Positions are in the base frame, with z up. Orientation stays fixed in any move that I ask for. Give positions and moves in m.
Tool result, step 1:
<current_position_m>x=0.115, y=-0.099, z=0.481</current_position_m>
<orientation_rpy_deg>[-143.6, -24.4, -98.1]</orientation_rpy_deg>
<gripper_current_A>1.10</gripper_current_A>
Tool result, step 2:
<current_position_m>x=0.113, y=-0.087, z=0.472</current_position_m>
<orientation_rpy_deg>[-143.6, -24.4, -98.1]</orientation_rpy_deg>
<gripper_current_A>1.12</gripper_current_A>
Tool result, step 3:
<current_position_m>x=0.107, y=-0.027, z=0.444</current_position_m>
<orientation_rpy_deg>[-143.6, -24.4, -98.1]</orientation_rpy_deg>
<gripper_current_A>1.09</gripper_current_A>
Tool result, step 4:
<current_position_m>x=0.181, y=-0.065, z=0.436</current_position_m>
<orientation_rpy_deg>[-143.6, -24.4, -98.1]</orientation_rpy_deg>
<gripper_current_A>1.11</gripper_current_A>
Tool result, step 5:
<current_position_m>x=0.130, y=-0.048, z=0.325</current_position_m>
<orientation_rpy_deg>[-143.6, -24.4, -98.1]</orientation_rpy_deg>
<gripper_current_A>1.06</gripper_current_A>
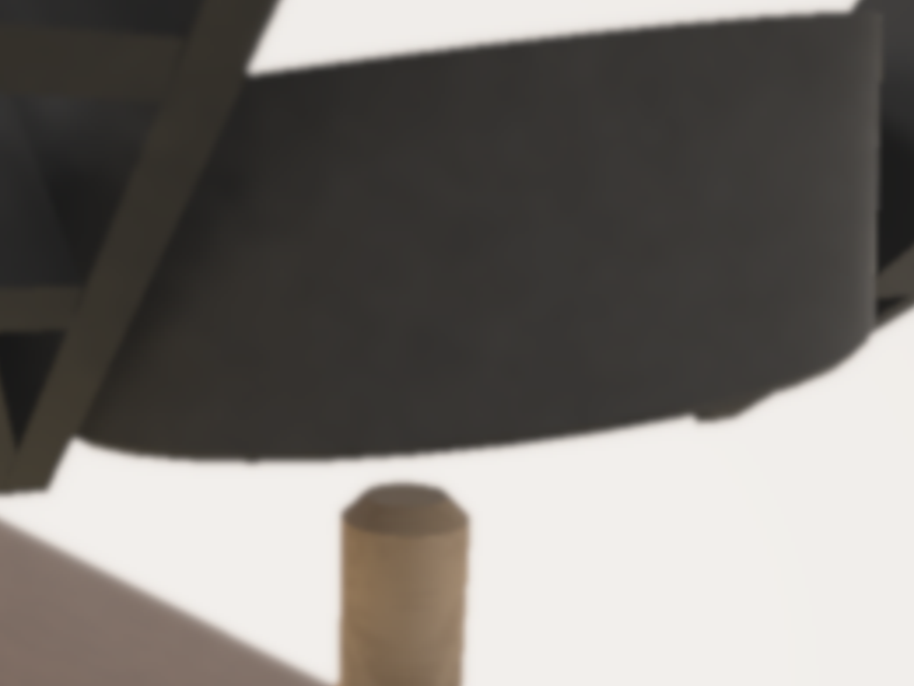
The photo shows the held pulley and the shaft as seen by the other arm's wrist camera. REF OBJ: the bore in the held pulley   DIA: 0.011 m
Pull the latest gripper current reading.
1.06 A
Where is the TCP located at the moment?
x=0.130, y=-0.048, z=0.325
